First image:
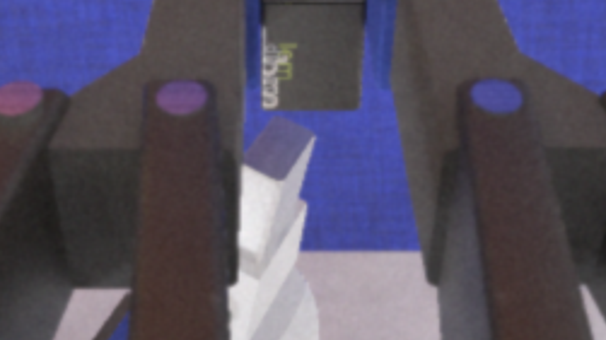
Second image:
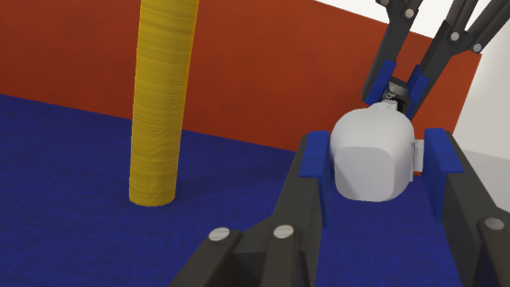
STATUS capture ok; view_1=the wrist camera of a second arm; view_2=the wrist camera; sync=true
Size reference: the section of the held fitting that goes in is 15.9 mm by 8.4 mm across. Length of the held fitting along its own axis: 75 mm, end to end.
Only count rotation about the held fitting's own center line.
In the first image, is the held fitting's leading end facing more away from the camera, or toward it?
Toward

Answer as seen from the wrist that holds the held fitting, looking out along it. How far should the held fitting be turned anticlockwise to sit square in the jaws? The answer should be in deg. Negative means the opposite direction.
1

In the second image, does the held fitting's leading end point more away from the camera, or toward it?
Away
